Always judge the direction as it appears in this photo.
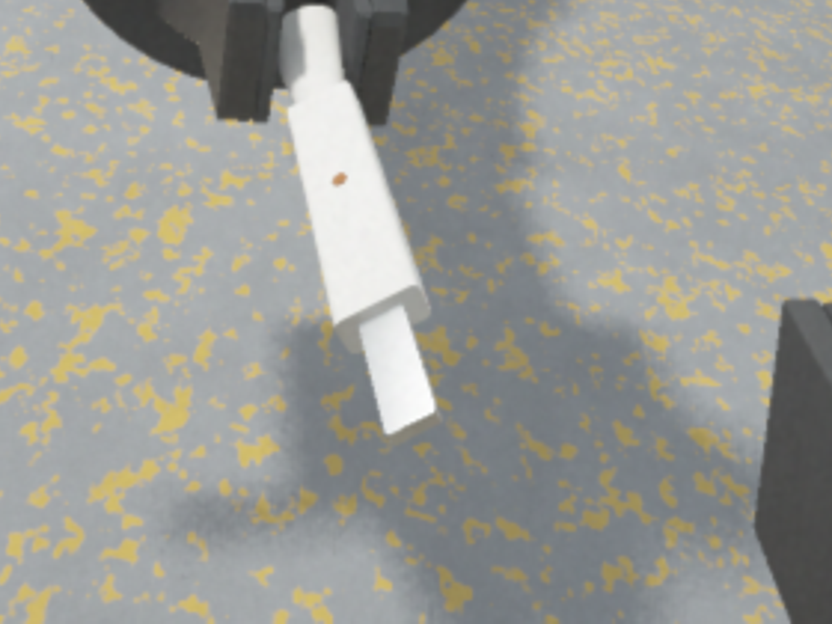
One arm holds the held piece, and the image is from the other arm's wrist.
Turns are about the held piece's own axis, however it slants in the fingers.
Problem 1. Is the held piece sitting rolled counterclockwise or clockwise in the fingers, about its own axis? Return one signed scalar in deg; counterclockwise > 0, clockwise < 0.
+31
